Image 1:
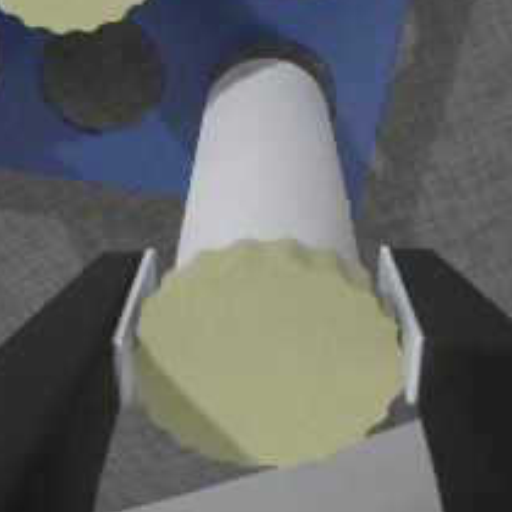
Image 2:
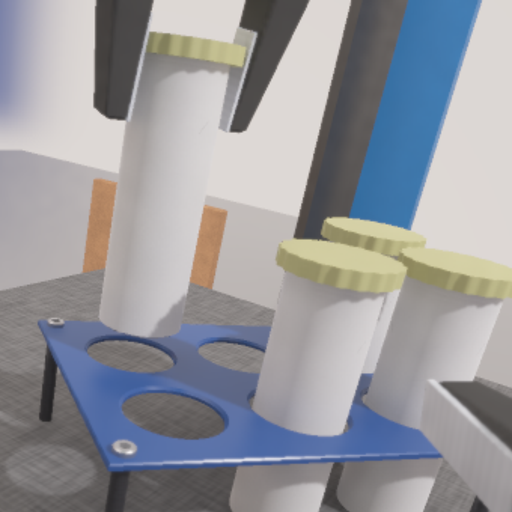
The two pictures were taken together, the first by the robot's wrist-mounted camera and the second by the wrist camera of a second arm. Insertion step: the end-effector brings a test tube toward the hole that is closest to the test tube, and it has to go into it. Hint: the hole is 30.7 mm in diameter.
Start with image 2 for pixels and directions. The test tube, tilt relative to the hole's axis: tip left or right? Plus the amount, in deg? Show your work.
Tip at [139, 324]
50 mm back along its center line: [163, 175]
If it were straight, that would be at [163, 175]
The difference has a component of 0.4 px right
At about 3.21 px/mm, that's 0.4 / 3.21 = 0.1 mm
Its back end leans asin(0.1 / 50) = 0° that way
So: 0 deg
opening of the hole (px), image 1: [270, 101]
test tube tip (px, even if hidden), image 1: [266, 115]
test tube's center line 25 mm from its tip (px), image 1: [266, 161]
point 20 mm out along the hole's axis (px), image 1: [271, 133]
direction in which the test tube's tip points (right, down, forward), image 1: [0.05, -0.49, 0.87]
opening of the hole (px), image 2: [130, 352]
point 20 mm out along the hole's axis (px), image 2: [139, 298]
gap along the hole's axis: 10.7 mm
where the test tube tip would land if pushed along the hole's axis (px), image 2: [134, 353]
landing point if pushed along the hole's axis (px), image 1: [265, 99]
